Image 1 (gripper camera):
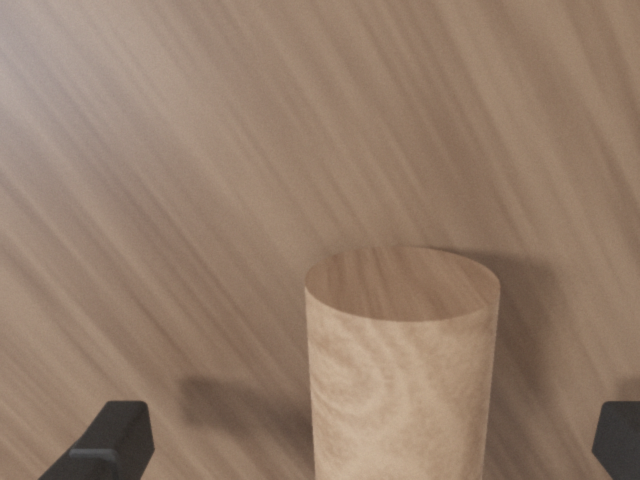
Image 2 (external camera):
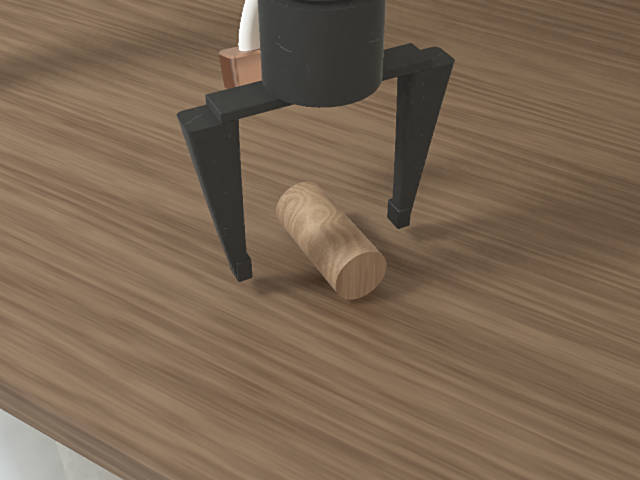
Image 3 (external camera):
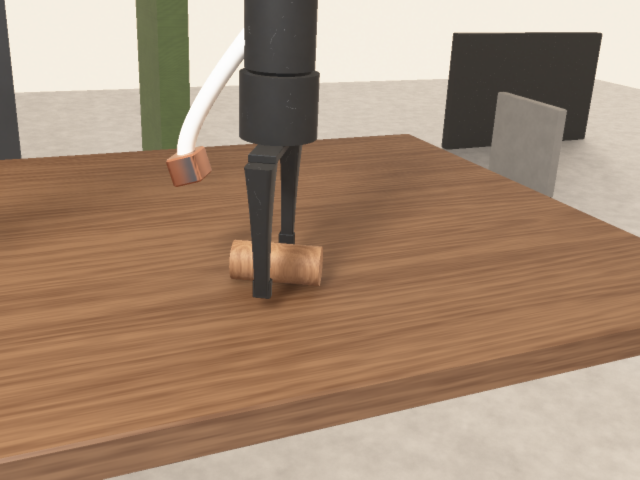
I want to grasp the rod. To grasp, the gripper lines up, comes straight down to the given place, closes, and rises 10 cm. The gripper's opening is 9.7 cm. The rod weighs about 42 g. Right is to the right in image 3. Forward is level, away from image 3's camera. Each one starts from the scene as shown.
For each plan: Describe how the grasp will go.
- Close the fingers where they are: It's held firmly, and lifts cleanly.
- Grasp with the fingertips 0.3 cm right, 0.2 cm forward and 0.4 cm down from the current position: It's held firmly, and lifts cleanly.
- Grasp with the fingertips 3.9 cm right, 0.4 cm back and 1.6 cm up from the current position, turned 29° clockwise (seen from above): It slips out as the fingers close.
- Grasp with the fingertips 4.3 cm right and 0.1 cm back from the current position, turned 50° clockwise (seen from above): A finger catches its edge, and pushes it aside.
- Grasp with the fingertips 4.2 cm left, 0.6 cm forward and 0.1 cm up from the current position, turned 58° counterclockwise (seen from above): A finger catches its edge, and pushes it aside.
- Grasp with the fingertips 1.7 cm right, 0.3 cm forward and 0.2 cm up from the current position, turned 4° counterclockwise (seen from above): It's held firmly, and lifts cleanly.
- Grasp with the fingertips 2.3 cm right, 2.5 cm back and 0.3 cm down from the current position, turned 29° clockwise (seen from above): A finger catches its edge, and pushes it aside.
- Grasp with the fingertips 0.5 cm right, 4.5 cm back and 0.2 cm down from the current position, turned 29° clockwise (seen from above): A finger hits the rod on the way in.
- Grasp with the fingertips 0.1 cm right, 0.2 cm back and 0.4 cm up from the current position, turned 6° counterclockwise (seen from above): It's held firmly, and lifts cleanly.
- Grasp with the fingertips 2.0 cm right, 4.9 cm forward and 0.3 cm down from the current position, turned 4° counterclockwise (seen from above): A finger hits the rod on the way in.
